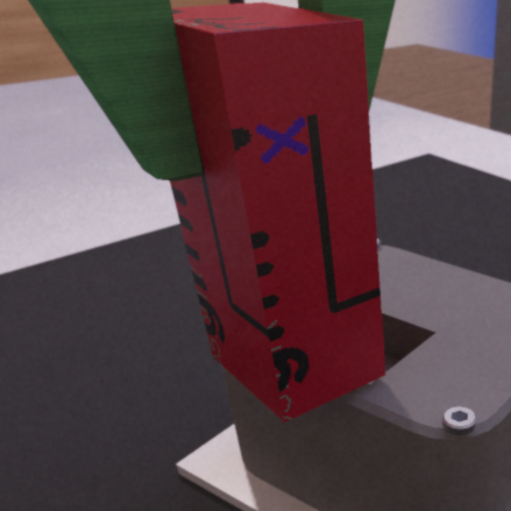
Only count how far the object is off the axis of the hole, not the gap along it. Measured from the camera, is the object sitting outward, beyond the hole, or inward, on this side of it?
Inward
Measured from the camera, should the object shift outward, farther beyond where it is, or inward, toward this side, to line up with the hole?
Outward
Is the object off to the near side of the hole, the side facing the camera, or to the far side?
near
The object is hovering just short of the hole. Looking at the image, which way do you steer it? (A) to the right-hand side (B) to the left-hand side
A
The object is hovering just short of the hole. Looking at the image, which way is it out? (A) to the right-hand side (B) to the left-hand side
B
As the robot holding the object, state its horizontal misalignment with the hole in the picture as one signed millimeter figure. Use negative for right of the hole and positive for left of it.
+11.9 mm
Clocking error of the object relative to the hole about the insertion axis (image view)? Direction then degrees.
CW 16 deg
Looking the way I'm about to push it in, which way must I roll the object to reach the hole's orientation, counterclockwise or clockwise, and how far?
Counterclockwise, 16°.
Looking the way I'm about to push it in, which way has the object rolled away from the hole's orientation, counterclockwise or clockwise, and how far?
Clockwise, 16°.
